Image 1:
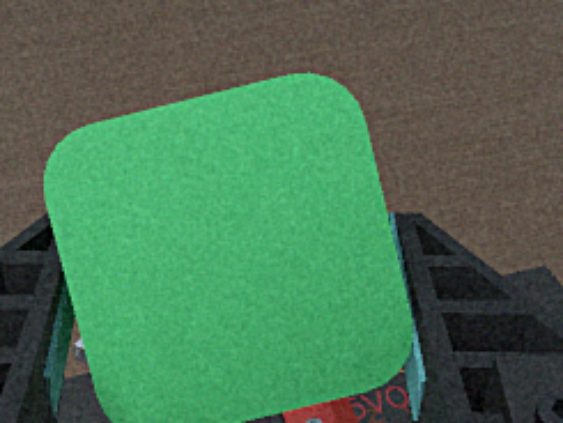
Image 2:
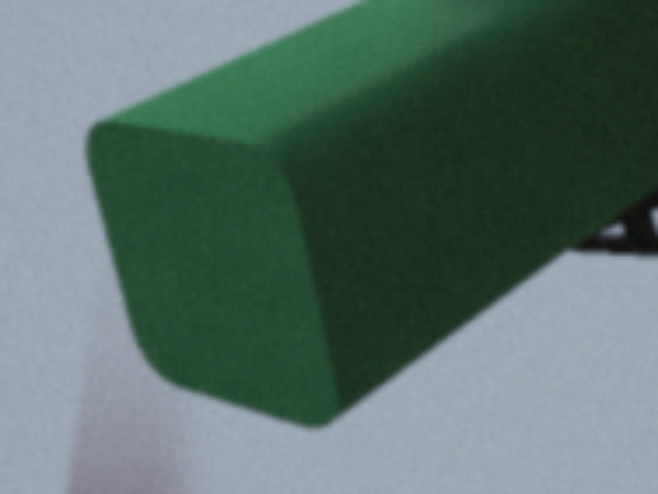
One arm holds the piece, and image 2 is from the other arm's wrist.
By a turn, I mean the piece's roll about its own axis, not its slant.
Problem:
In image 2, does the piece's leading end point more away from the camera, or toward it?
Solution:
Toward

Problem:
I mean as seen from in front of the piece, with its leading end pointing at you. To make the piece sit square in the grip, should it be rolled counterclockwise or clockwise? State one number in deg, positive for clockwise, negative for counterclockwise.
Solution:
-14
